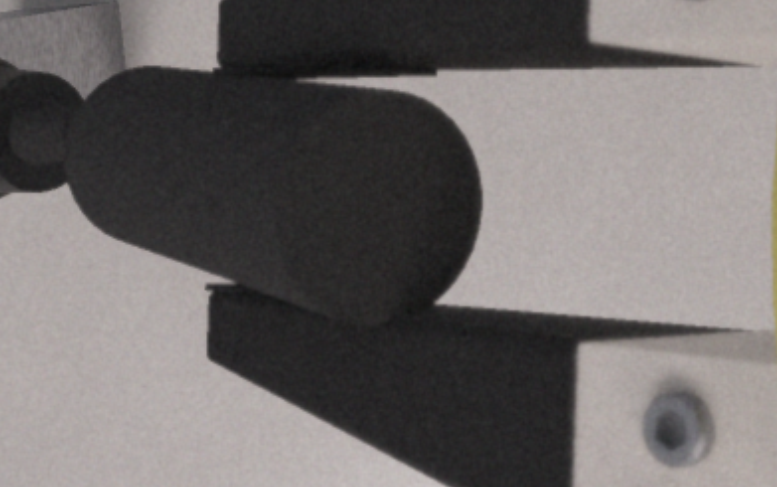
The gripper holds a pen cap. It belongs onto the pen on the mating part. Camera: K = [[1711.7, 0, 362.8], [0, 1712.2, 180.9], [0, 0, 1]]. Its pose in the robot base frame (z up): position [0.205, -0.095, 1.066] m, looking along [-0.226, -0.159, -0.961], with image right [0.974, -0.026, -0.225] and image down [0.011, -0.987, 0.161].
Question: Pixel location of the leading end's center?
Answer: [150, 155]

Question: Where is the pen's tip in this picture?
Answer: [80, 134]

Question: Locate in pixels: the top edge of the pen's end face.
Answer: [82, 114]

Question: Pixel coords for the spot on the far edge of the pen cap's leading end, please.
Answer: [231, 161]

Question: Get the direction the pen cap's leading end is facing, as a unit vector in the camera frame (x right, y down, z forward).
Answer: [-0.48, -0.10, 0.87]

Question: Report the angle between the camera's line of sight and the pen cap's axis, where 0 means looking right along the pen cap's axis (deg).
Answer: 22

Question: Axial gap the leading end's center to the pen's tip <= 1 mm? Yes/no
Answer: no

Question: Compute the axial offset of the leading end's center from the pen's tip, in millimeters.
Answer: 12.2

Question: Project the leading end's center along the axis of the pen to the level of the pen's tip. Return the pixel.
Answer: [87, 150]

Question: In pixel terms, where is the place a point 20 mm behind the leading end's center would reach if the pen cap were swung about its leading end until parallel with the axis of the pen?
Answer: [270, 164]

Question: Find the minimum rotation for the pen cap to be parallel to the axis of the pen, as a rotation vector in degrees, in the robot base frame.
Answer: [-1, 11, 1]

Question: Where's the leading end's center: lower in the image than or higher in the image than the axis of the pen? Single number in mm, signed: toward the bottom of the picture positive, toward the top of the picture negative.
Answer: +1.6

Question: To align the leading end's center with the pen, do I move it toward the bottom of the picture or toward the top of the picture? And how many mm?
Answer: 1.6 mm up

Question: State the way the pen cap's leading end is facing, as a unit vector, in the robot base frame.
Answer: [-0.66, -0.03, -0.75]

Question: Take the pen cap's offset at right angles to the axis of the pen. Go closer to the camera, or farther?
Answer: Closer.

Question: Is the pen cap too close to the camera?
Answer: No.

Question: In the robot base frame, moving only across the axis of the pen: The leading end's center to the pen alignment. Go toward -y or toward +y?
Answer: +y

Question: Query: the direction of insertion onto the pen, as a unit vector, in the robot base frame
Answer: [-0.80, -0.05, -0.60]

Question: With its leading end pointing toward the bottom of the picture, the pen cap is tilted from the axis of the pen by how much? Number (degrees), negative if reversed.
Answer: -3

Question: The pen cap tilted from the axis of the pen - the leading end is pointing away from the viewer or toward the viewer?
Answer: away

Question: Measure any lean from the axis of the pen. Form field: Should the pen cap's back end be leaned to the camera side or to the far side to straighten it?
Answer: The back end should be leaned 11° to the far side.
